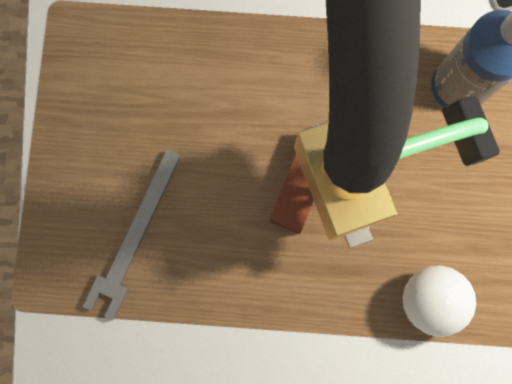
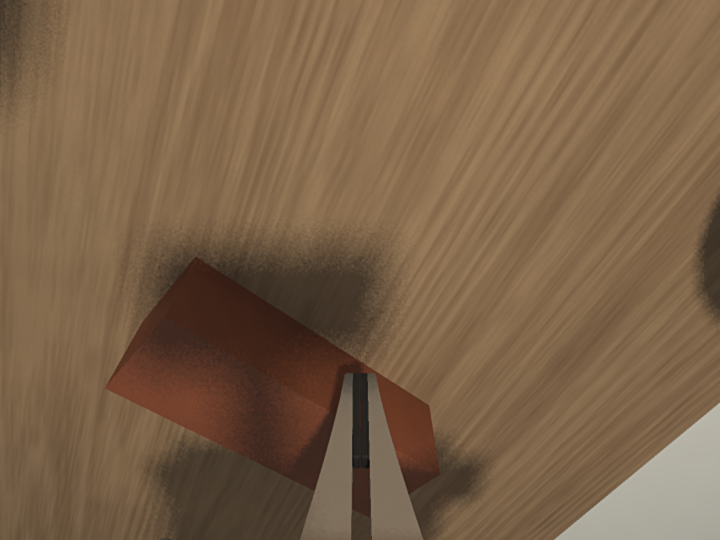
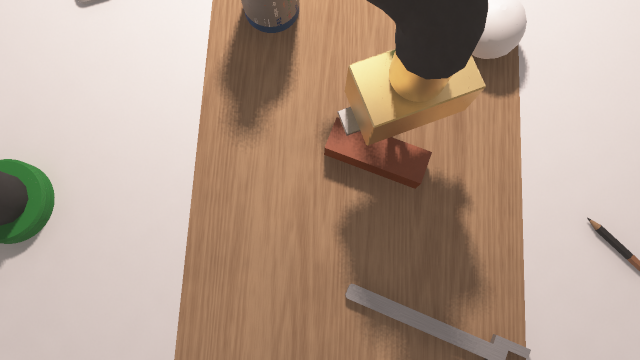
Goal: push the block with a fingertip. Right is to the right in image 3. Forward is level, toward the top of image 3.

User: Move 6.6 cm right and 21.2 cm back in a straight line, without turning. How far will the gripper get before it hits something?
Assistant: About 1.2 cm
